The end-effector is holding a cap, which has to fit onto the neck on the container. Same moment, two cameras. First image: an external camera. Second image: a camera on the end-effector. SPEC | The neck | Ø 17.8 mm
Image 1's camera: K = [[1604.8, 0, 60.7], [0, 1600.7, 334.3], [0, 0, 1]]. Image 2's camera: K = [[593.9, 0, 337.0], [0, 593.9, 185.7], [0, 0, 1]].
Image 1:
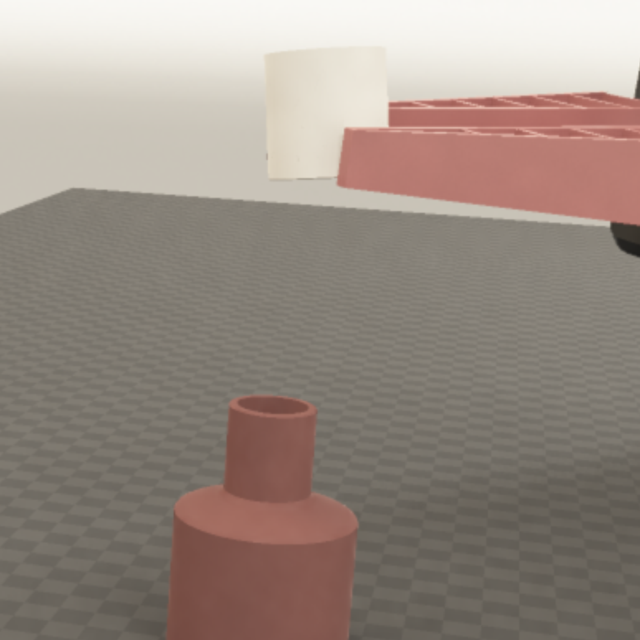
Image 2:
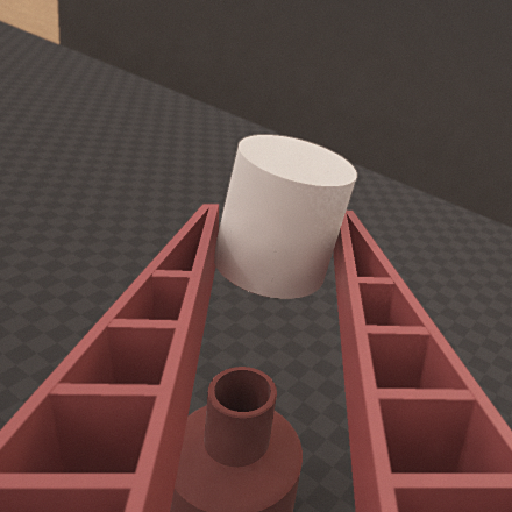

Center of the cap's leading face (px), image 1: x=328, y=177
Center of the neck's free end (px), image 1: x=273, y=405
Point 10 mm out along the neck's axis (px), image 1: x=276, y=357
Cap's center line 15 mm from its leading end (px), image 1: x=326, y=102
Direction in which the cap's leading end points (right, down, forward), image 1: [0.05, 0.99, 0.11]
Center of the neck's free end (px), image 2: x=242, y=390
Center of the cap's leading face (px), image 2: x=269, y=266
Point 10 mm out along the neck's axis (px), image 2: x=246, y=360
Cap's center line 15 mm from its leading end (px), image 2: x=286, y=203
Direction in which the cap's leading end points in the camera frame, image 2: [-0.27, 0.89, 0.36]
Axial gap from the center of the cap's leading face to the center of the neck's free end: 46.0 mm
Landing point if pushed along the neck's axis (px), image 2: x=249, y=422
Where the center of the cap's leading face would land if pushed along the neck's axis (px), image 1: x=311, y=399

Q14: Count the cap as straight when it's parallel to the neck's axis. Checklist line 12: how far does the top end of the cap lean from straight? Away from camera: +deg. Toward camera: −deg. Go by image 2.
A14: 3°

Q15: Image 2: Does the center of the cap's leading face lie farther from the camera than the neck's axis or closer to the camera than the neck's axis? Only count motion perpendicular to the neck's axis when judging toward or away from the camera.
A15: Closer

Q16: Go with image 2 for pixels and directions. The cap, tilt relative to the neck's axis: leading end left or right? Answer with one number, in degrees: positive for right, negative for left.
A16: -7

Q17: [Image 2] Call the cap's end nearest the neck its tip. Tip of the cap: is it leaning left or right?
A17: Left.
